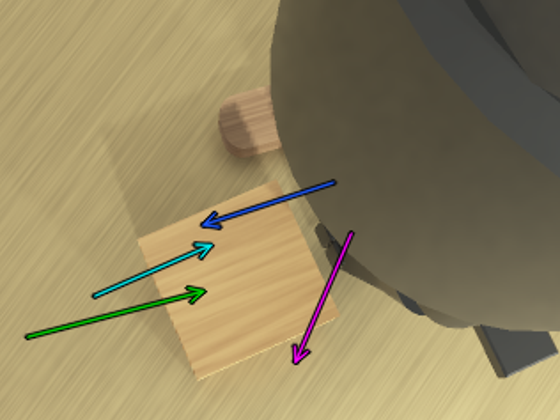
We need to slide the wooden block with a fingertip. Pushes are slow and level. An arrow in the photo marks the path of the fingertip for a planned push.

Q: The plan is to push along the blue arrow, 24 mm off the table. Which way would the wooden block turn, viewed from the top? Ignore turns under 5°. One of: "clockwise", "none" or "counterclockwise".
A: counterclockwise
